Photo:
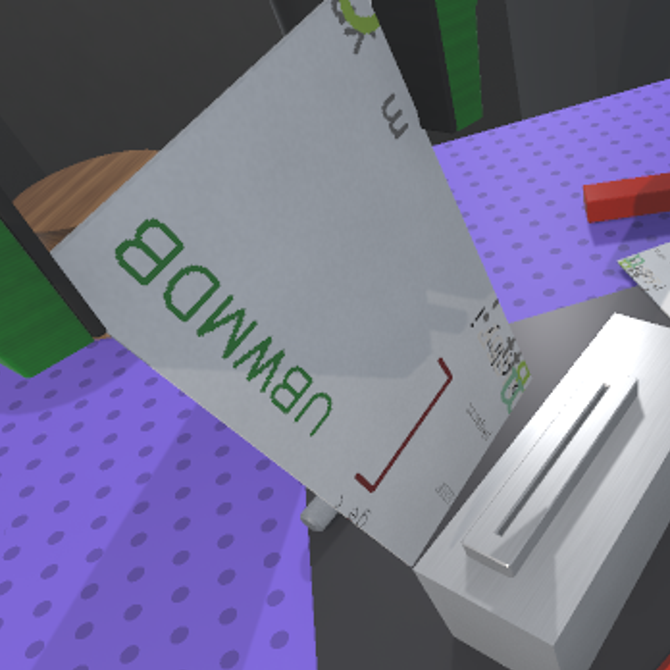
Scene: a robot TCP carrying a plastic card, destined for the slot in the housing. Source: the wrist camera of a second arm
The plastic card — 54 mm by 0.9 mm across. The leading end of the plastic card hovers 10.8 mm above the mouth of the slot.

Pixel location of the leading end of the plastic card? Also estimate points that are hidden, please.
[474, 466]

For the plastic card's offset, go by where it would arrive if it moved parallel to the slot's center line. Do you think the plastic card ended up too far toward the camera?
Yes

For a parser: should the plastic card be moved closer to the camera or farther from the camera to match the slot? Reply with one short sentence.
It should be moved farther from the camera.

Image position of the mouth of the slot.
[557, 452]

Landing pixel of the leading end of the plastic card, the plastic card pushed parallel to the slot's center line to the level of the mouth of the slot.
[483, 493]

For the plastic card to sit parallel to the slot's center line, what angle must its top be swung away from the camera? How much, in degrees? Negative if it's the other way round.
7

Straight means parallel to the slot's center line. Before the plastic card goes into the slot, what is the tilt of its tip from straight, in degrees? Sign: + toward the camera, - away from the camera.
-7°

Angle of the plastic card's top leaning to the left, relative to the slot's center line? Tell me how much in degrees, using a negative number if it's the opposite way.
9

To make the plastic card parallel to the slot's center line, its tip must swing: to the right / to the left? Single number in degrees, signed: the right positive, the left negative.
-9

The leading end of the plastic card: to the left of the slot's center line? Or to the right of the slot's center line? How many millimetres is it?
Left, 20.5 mm

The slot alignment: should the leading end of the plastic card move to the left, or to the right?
Right
